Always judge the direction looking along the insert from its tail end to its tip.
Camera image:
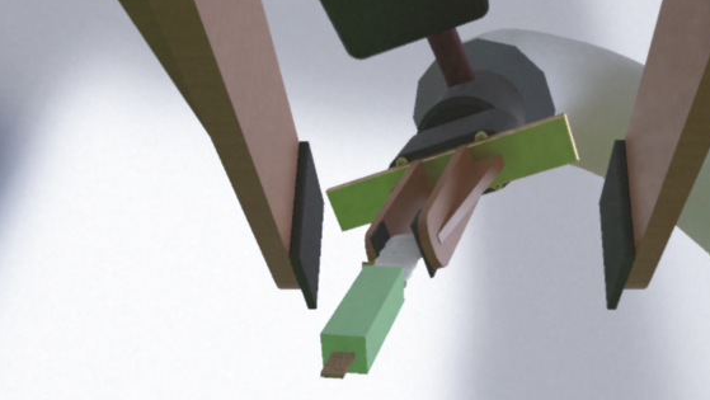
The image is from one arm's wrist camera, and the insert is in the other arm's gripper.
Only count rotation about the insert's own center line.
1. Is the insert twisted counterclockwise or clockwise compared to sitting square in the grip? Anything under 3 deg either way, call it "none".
Counterclockwise
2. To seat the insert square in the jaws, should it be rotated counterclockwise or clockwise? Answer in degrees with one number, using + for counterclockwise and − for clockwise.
-19
